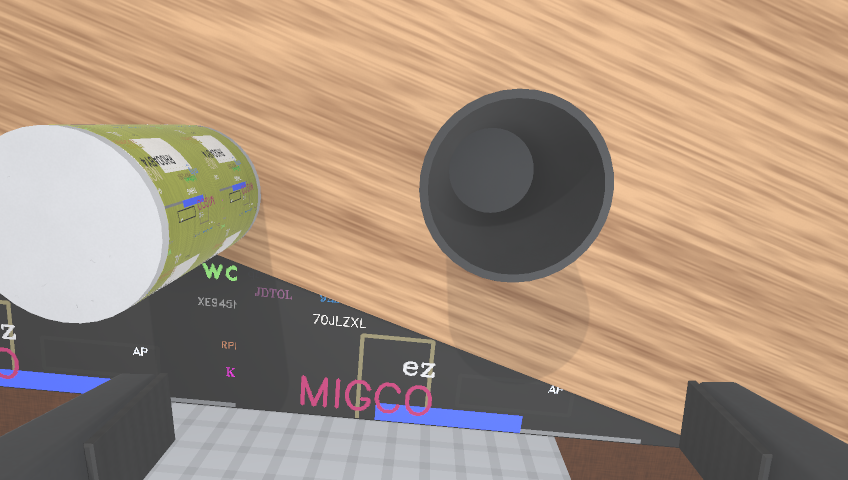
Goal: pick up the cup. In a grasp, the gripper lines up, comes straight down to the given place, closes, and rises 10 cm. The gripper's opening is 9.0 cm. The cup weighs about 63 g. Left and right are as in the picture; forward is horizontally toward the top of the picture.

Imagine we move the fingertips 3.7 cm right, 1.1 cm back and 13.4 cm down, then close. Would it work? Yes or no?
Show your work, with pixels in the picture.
Open fingertips: [409, 263] and [613, 265]
Their height above the table: 7.4 cm
Way in: clear.
The fingers overlap it by 1.3 cm from their tips.
They meet a corner or a slope.
That's too steep for friction to hold.
Answer: No
